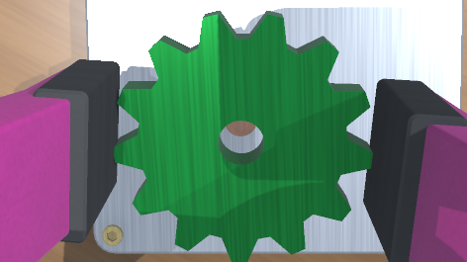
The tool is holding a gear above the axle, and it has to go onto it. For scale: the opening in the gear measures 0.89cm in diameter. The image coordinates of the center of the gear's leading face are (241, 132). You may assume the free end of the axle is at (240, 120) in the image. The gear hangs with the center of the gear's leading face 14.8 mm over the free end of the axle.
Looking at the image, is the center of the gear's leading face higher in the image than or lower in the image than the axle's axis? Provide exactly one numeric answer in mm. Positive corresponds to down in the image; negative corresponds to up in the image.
0.7
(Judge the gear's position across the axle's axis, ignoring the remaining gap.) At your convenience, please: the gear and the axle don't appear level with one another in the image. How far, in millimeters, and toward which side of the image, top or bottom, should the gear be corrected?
Toward the top, 0.7 mm
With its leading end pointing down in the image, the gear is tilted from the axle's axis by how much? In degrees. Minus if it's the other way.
-8
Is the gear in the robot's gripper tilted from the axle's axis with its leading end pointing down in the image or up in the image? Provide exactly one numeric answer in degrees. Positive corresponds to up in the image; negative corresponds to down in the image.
8
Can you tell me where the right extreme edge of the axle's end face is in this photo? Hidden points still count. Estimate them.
(249, 120)
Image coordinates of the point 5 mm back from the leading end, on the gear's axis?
(241, 138)
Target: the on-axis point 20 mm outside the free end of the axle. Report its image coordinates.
(241, 132)
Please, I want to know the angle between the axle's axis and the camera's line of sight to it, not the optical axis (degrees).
7°
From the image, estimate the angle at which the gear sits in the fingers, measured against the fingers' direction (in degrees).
0°
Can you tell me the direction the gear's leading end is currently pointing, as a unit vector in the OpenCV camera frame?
[0.10, -0.24, 0.97]
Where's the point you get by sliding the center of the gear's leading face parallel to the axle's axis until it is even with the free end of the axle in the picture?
(240, 123)
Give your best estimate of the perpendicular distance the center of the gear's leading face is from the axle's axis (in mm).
0.7 mm
